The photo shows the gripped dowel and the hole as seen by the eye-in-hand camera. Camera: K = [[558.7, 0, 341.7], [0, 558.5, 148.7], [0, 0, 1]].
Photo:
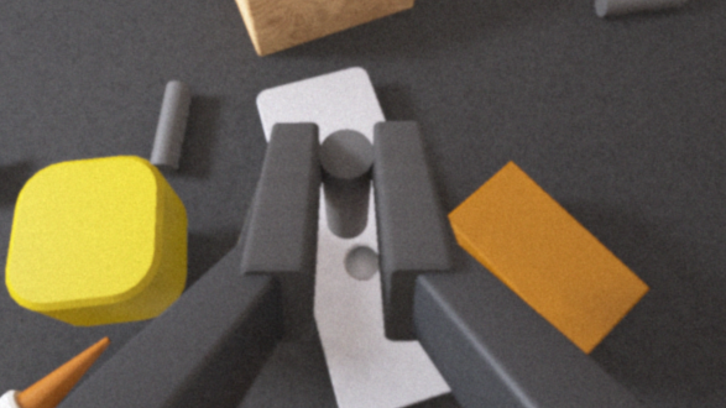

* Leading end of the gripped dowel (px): [347, 218]
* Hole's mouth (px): [362, 261]
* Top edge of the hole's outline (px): [362, 244]
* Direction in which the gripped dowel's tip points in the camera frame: [0.01, 0.44, 0.90]
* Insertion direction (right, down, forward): [0.01, 0.44, 0.90]
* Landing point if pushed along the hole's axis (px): [347, 276]
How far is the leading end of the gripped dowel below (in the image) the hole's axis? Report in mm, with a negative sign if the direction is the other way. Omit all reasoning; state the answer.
+5
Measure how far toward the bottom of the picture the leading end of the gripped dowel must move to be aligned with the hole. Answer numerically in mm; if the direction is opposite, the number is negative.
-5
